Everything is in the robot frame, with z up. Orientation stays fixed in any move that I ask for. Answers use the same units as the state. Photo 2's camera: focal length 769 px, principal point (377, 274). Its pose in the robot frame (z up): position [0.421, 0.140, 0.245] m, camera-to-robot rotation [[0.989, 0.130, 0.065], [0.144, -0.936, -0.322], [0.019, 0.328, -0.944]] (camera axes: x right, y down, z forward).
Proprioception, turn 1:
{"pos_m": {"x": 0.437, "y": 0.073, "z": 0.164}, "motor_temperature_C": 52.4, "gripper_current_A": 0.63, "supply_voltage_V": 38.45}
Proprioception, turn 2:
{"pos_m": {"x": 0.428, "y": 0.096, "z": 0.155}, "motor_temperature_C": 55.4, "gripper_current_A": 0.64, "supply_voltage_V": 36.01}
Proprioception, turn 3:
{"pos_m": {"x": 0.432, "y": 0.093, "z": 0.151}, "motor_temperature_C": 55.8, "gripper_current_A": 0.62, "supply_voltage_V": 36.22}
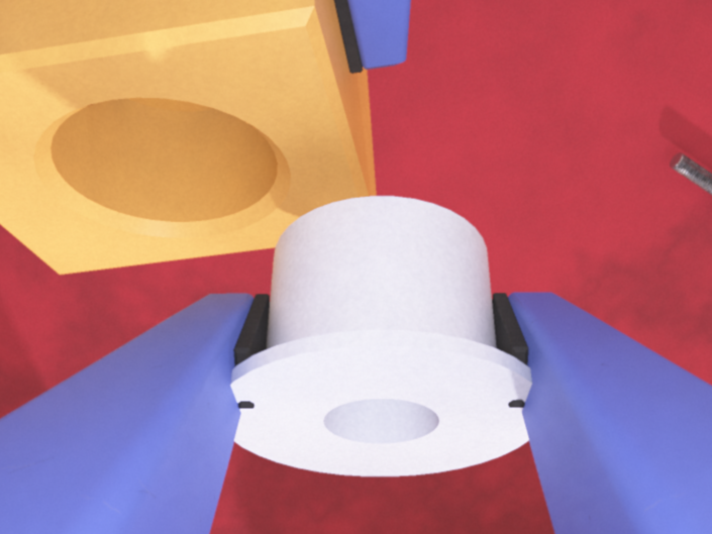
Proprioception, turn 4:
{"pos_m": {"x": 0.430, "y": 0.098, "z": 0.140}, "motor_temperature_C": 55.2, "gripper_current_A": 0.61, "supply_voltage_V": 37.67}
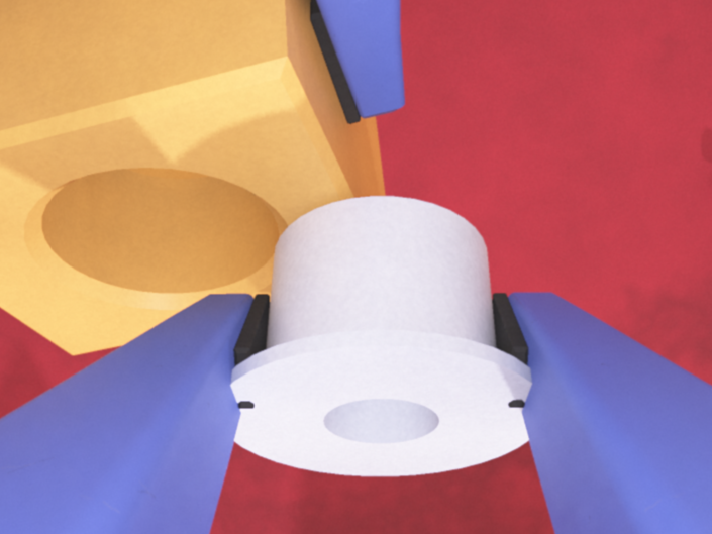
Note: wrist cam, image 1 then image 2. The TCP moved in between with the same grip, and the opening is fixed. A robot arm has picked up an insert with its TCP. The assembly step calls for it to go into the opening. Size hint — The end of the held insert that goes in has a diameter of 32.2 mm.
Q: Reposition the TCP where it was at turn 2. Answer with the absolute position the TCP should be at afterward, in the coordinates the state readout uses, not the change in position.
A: {"x": 0.428, "y": 0.096, "z": 0.155}
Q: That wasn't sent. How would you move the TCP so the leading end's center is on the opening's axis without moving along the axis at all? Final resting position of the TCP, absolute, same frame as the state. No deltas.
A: {"x": 0.399, "y": 0.096, "z": 0.145}
